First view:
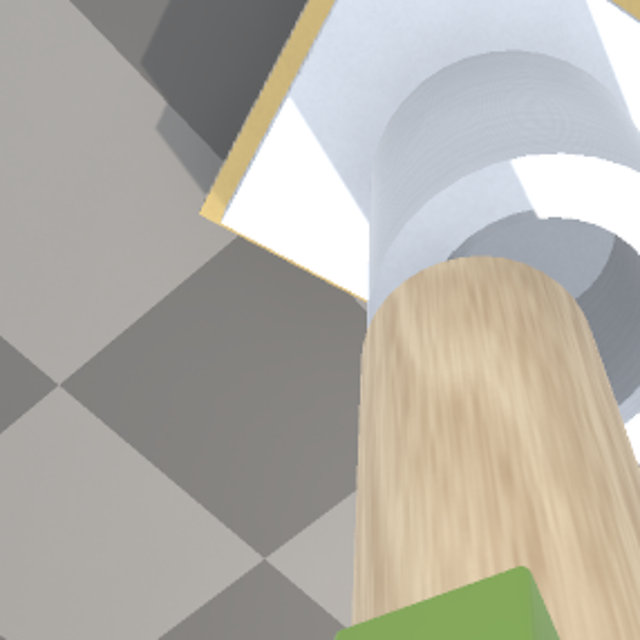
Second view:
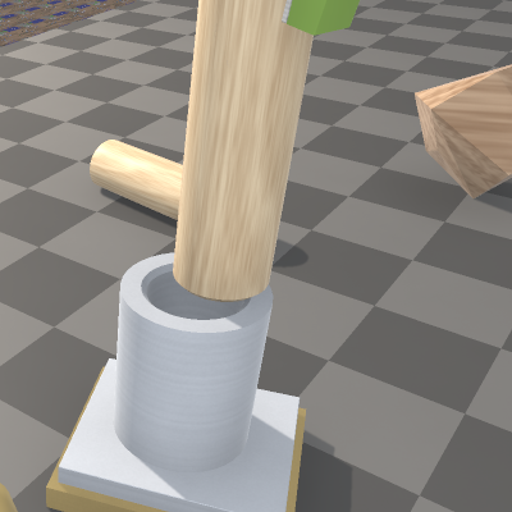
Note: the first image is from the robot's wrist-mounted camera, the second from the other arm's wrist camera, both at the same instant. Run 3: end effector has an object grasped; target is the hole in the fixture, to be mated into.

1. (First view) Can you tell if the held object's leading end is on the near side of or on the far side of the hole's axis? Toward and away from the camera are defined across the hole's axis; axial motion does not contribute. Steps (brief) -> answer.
The first view: tip at [478, 360], hole at [551, 335]
The second view: tip at [219, 279], hole at [195, 289]
Let g be the gap along the axis, d the offset away from the first view's camera, and s the offset to the right in the first view
s ≈ -9.5 mm
In the first view it looks 0.5 mm out along the axis: 0.43 g + 0.9 d + 0.07 s = 0.5
In the second view it looks 3.6 mm out along the axis: 0.85 g + 0.43 d - 0.31 s = 3.6
Solving: g = 0.2 mm, d = 1.2 mm
So: Far side
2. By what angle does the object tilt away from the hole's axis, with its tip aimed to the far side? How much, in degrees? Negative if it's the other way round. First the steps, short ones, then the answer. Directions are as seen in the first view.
Tip at [478, 360]
30 mm back along its center line: [498, 486]
If it were straight, that would be at [498, 486]
The difference has a component of 0.0 px to the far side
At about 8.29 px/mm, that's 0.0 / 8.29 = 0.0 mm
Its rear end leans asin(0.0 / 30) = 0° that way
So: 0
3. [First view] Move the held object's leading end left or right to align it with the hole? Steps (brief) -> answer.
Tip at [478, 360], hole at [551, 335]
Gap along the axis ≈ 0.2 mm
Pushed straight in, it lands at [478, 359]
Its miss has a component of 76.5 px left
Scale that way ≈ 8.09 px/mm
Offset = 76.5 / 8.09 = 9.5 mm
So: Right
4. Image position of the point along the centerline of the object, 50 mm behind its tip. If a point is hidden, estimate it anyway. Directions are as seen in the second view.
[241, 122]
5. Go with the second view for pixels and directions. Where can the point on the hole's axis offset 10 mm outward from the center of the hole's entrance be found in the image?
[198, 260]
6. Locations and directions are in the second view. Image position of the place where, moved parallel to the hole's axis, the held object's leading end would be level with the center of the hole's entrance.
[219, 280]
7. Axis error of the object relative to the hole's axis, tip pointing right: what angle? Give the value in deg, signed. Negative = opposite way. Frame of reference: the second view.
0
